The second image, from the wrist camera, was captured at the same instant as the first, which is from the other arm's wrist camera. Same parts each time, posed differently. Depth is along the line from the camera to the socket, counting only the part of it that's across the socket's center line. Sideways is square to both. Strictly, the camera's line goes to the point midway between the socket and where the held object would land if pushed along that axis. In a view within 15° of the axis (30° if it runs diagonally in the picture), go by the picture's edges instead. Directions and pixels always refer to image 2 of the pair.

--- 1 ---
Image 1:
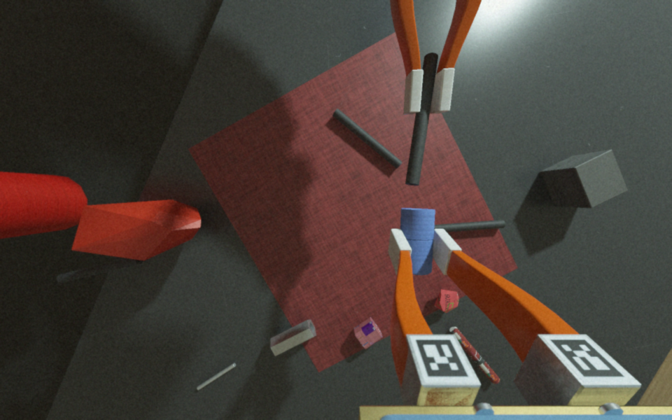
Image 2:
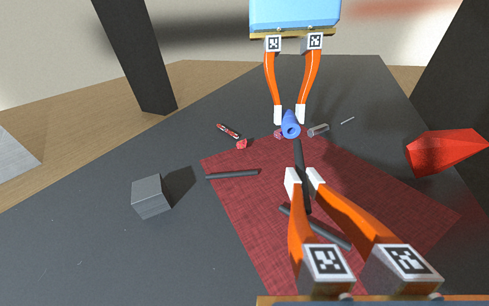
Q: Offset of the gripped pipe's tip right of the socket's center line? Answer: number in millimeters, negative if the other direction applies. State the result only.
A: 2
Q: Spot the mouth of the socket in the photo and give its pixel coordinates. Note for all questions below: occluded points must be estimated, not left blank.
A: (291, 131)

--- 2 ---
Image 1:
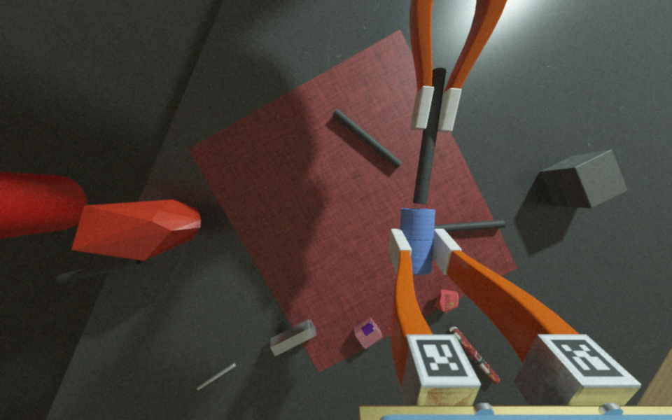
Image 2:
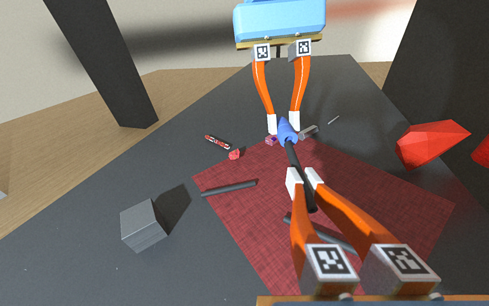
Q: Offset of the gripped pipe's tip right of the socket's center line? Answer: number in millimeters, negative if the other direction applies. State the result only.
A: -4
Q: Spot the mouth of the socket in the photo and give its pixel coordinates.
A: (289, 140)

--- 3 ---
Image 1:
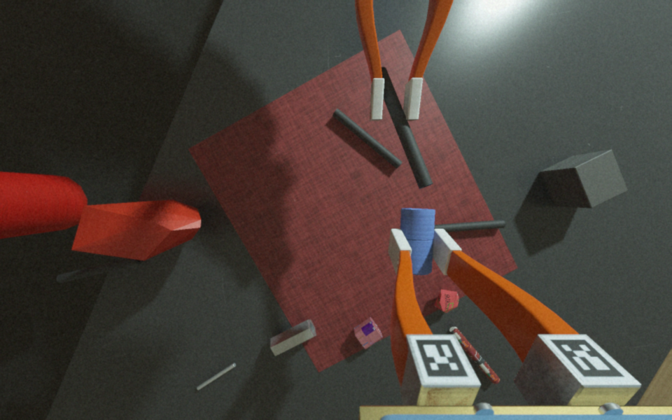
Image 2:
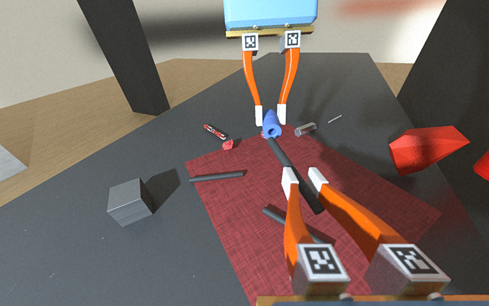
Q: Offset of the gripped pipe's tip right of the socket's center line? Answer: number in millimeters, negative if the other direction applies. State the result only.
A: -5
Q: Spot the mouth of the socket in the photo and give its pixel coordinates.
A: (272, 132)

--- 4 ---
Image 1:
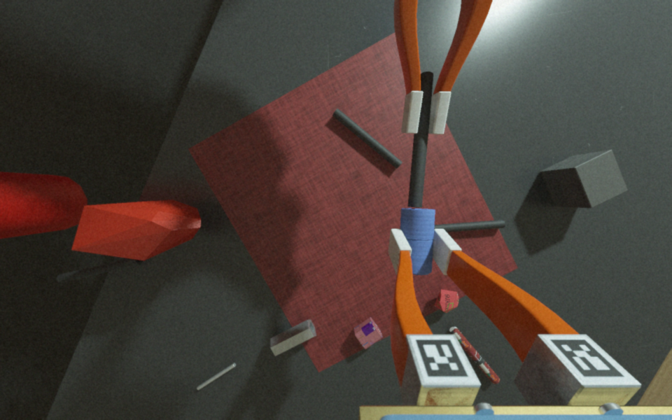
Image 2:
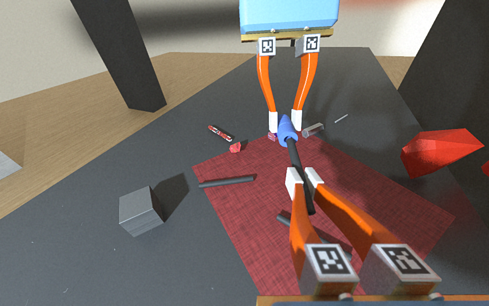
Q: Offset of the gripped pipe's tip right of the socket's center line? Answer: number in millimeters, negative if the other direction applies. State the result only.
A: 1
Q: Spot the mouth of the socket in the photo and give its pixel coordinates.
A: (288, 139)

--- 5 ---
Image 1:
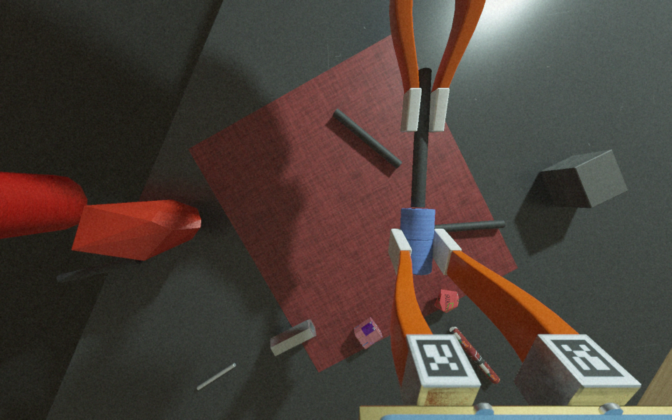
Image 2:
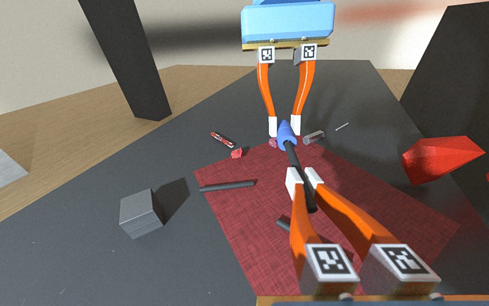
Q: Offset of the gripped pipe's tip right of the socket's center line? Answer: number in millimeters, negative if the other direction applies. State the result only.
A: 0
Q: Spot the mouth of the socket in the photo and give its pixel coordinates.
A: (287, 143)
